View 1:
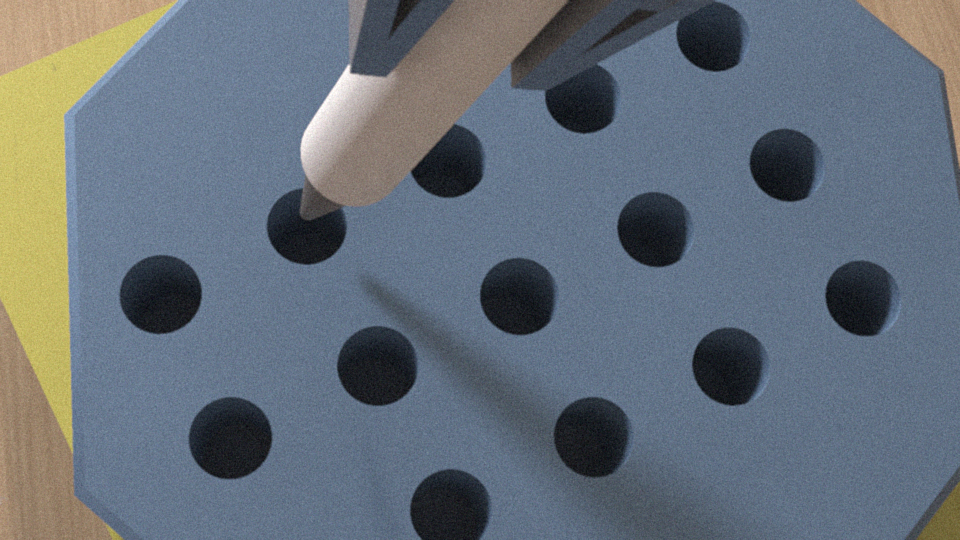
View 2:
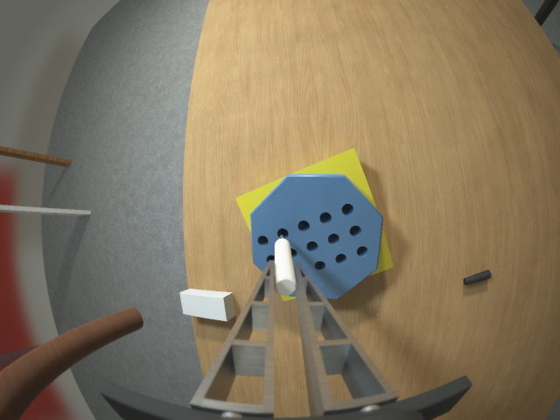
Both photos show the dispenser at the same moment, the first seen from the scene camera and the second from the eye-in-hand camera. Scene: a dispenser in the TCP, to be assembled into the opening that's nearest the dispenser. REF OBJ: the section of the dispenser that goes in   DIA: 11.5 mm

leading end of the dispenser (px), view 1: (307, 212)
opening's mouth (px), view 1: (306, 226)
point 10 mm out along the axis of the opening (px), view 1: (306, 208)
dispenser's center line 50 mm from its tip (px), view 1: (395, 100)
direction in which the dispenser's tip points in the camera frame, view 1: [-0.31, 0.24, 0.92]
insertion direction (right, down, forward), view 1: [-0.09, 0.24, 0.97]
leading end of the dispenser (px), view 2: (281, 235)
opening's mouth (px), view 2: (282, 233)
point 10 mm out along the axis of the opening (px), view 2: (280, 236)
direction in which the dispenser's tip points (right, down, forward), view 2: [-0.02, -0.21, 0.98]
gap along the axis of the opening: 7.0 mm
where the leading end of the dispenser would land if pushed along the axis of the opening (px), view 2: (282, 233)
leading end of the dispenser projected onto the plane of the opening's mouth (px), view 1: (308, 225)
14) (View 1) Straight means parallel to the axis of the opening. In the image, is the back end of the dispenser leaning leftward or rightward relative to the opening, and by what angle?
Rightward, 12.8°
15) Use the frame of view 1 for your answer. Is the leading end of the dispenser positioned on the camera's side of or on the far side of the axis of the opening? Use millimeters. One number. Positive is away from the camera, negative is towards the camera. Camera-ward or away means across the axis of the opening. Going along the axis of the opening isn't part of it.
+0.1
